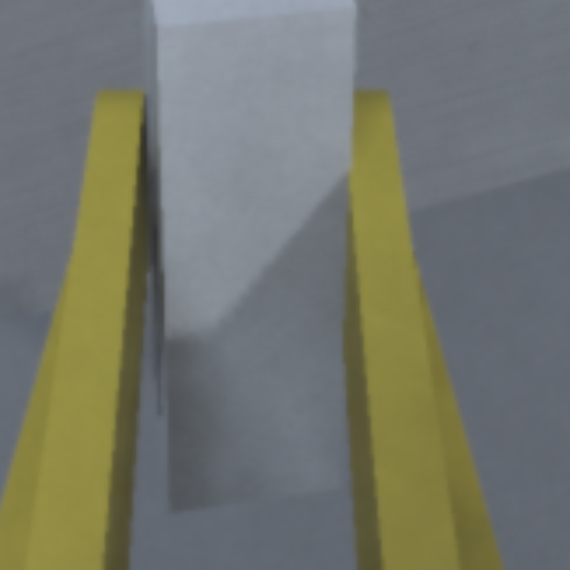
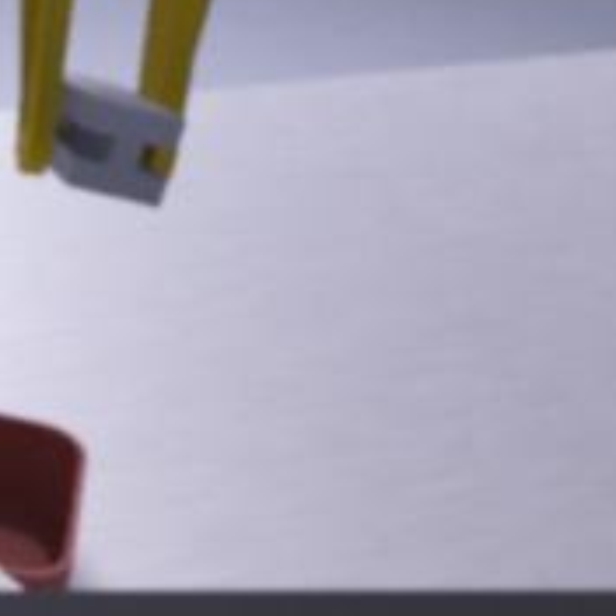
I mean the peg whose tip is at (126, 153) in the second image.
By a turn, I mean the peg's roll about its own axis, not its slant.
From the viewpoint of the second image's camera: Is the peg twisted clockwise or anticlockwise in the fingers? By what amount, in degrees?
9 degrees clockwise
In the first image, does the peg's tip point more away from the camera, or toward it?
away
